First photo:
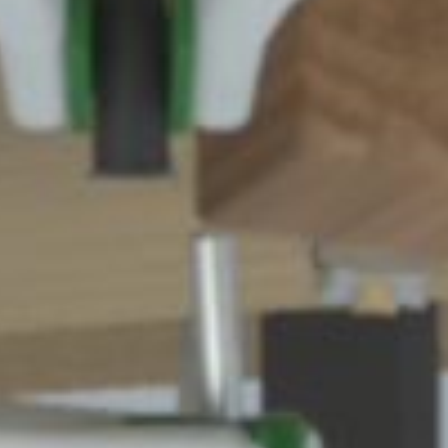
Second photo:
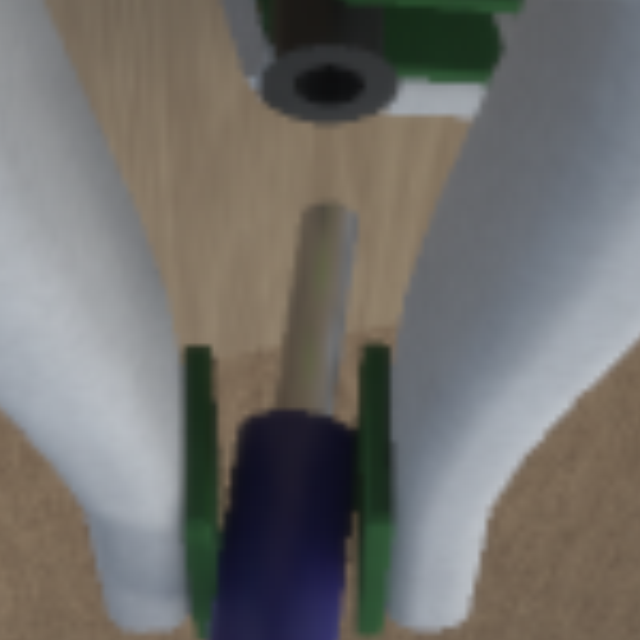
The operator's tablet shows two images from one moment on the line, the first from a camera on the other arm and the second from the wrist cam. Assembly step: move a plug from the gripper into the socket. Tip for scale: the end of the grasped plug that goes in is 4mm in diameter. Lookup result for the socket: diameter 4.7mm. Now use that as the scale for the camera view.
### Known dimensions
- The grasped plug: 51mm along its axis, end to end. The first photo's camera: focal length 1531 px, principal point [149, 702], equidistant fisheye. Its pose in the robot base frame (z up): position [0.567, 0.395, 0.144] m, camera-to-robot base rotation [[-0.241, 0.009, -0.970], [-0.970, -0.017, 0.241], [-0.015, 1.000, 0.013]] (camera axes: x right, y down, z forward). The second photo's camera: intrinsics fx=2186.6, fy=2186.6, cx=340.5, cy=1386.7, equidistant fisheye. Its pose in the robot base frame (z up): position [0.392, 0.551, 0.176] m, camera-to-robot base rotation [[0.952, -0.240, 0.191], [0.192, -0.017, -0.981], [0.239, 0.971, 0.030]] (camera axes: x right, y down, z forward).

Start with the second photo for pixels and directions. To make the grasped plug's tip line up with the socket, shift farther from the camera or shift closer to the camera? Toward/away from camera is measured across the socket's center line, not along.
Closer
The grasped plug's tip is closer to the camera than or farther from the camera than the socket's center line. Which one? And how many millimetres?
Farther, 7.6 mm
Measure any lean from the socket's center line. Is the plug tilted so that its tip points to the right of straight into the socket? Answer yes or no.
yes
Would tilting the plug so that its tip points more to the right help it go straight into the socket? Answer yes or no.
no
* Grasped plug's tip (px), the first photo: [209, 231]
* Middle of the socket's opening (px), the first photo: [132, 175]
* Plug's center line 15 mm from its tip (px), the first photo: [219, 392]
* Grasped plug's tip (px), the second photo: [330, 212]
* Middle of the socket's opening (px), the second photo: [329, 84]
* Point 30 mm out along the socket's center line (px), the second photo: [334, 477]
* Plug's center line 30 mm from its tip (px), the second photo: [277, 604]
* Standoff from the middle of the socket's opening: 5.6 mm
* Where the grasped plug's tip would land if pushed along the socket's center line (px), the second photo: [329, 147]
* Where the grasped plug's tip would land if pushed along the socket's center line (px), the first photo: [207, 170]
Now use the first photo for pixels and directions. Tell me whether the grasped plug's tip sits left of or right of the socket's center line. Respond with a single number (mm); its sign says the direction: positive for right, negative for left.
+6.9
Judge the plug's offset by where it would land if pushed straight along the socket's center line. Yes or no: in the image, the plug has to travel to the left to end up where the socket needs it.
Yes
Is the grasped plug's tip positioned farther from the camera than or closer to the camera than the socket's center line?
Closer
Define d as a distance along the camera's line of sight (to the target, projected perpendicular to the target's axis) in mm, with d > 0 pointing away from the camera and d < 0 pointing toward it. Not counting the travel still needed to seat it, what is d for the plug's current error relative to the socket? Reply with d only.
-3.1
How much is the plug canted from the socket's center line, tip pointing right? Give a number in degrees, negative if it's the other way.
-2.6
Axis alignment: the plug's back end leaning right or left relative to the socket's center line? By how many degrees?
Right, 2.6°
